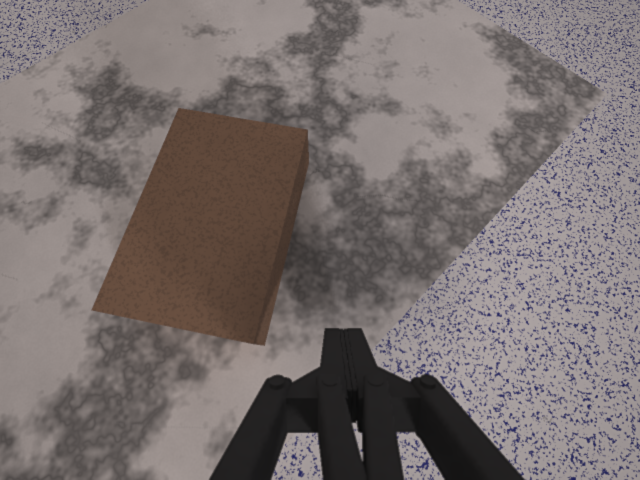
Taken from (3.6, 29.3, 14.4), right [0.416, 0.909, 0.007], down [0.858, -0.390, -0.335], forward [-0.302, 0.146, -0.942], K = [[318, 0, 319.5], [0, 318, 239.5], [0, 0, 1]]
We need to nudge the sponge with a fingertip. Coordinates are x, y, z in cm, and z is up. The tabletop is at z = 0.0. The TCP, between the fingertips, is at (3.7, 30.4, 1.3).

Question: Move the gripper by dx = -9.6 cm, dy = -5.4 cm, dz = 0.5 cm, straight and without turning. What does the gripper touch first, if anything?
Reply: The sponge

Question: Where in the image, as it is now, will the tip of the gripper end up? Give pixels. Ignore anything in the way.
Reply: (141, 189)

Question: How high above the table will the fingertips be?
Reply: 1.8 cm
